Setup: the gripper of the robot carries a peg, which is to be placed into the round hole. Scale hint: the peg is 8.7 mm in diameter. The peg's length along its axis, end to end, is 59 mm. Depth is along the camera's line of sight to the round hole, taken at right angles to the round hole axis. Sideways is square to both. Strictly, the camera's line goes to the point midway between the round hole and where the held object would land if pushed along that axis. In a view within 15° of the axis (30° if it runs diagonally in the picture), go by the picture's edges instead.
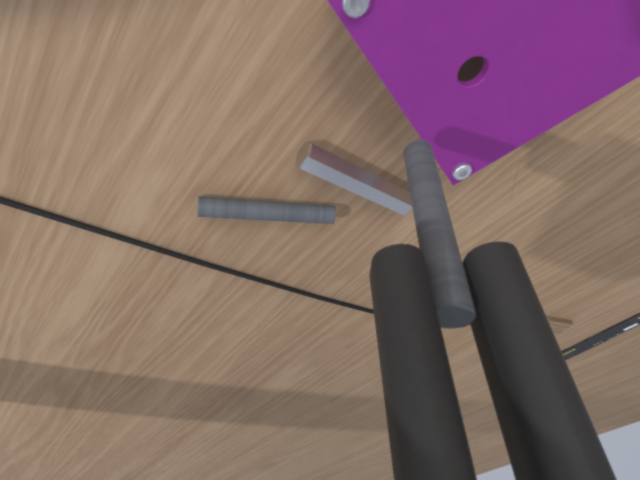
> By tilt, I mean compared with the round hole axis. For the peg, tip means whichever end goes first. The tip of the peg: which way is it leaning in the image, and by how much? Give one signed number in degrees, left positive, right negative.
-6.9°
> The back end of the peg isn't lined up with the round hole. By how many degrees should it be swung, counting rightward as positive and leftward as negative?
+6.9°
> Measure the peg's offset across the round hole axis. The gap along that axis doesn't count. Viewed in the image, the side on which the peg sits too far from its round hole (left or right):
Left
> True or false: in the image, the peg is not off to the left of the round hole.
False
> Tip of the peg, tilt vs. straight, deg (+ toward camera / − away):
-9.1°
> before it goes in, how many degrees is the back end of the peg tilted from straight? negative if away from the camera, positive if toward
+9.1°
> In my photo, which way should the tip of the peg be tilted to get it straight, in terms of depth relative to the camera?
Toward the camera
